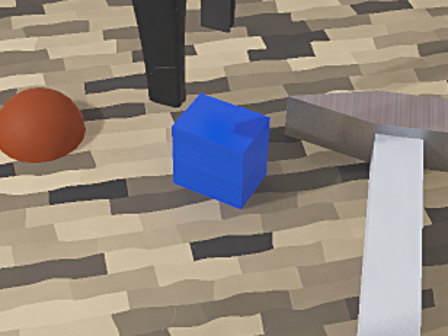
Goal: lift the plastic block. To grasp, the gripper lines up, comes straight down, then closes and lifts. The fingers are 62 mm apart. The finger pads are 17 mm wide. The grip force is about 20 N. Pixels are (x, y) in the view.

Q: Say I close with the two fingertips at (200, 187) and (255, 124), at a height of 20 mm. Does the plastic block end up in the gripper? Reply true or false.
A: true
